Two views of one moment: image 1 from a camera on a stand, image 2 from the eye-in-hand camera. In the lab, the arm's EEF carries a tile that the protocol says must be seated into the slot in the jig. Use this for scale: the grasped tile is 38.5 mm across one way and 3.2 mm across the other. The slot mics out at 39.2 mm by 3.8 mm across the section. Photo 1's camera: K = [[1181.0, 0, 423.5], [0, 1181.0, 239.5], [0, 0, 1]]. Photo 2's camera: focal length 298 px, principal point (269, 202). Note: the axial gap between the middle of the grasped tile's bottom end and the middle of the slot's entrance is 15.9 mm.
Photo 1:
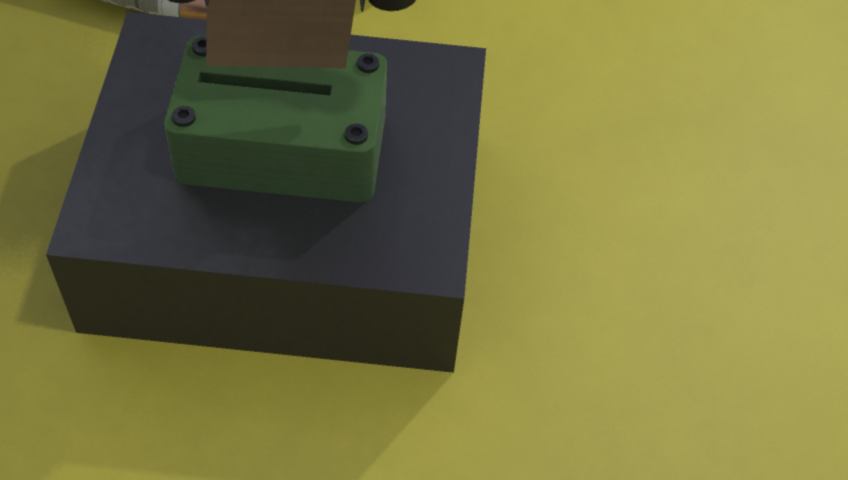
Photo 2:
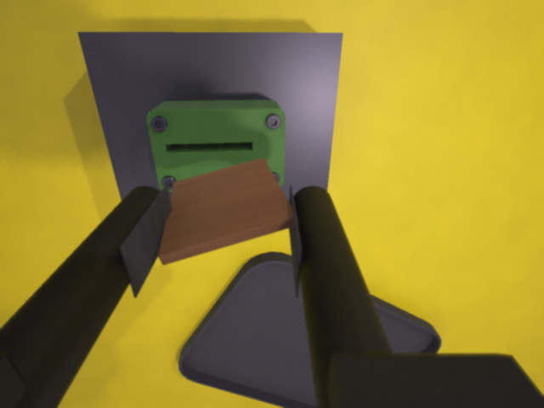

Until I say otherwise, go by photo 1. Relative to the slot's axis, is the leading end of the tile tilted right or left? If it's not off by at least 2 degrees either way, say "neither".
left
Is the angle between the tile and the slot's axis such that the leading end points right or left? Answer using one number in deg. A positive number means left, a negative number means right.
+6
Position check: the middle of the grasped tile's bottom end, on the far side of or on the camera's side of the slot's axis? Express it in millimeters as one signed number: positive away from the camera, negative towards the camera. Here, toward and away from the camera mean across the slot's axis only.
-7.3
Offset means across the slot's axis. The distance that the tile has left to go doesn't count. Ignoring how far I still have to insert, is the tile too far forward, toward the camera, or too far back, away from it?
It's too far forward.
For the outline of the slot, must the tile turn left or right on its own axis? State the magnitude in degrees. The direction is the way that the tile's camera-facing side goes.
left, 12 degrees
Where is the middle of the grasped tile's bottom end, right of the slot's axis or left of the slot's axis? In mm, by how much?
right, 3.9 mm
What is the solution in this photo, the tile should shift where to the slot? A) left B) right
A
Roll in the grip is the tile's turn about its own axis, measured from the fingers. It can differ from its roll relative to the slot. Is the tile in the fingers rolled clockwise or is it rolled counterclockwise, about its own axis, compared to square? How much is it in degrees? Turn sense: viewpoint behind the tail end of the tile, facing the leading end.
counterclockwise, 12 degrees
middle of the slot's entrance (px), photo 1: (264, 83)
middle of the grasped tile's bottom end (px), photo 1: (276, 63)
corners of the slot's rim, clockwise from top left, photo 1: (199, 71), (331, 85), (330, 95), (197, 81)
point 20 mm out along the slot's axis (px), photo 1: (259, 34)
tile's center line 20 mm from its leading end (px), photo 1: (280, 11)
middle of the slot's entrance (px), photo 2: (209, 147)
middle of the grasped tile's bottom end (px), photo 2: (220, 172)
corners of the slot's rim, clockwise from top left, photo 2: (165, 144), (252, 142), (252, 150), (166, 152)
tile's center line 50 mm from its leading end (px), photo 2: (229, 238)
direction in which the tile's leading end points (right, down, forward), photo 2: [-0.19, -0.45, 0.87]
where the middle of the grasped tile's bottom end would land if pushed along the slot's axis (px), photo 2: (222, 160)
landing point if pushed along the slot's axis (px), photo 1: (279, 101)
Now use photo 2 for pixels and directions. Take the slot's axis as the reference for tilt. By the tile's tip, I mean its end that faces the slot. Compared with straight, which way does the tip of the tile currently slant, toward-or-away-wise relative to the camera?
Away from the camera
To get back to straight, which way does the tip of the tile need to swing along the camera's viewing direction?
Toward the camera
